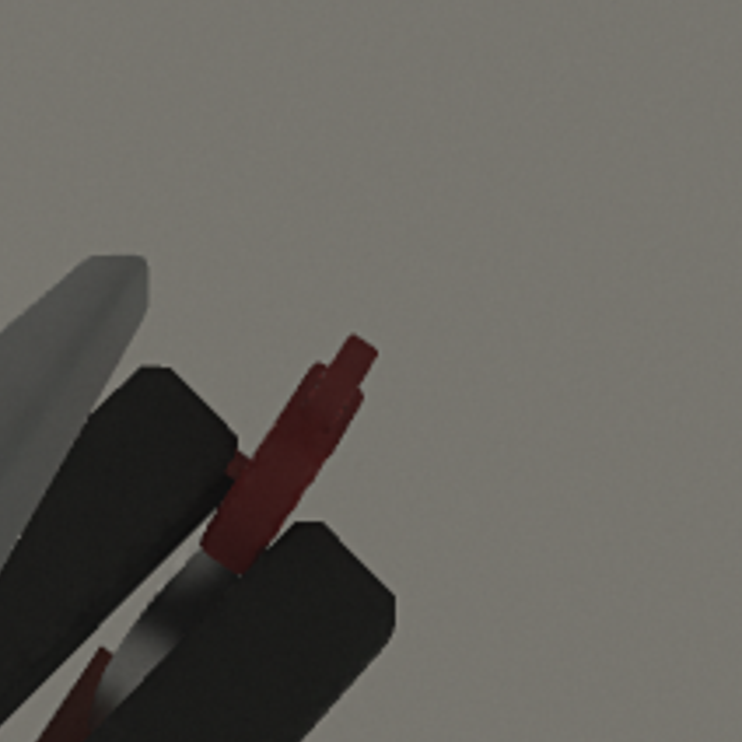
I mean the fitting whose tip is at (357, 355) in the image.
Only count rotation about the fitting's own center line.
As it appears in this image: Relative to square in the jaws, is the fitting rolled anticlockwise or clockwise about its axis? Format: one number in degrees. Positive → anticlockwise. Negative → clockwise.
+14.5
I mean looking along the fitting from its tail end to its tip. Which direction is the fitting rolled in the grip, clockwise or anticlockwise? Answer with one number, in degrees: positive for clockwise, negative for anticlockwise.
+14.5
